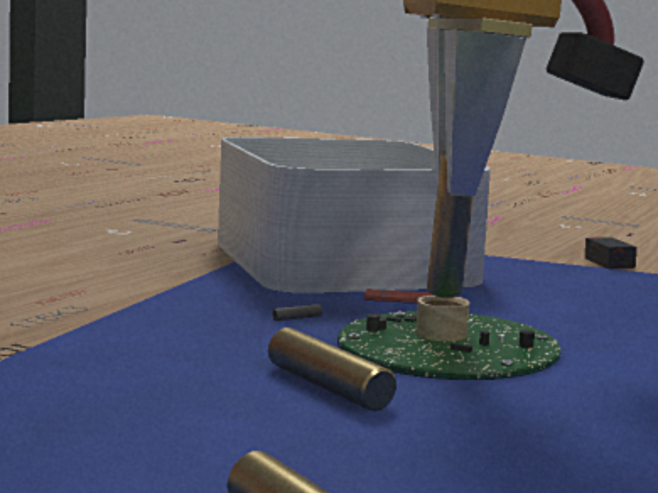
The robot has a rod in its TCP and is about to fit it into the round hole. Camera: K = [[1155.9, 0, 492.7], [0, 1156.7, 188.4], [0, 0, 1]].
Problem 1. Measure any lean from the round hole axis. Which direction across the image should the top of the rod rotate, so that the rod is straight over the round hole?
Left
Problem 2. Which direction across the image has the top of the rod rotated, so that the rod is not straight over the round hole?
Right
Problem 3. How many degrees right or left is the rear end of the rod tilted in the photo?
3° right.
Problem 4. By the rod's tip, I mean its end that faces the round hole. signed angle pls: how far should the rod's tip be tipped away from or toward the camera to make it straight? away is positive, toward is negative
-11°
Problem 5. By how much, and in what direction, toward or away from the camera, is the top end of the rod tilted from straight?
11° toward the camera
